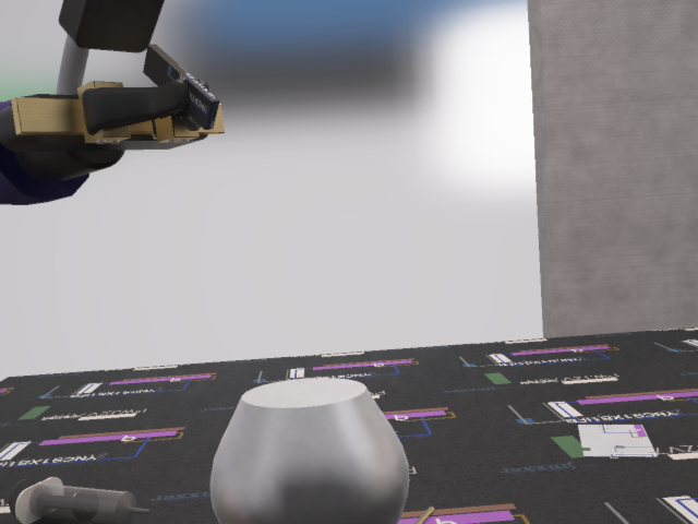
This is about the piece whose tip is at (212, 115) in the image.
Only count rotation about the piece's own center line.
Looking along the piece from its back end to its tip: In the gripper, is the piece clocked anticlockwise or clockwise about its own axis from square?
Clockwise
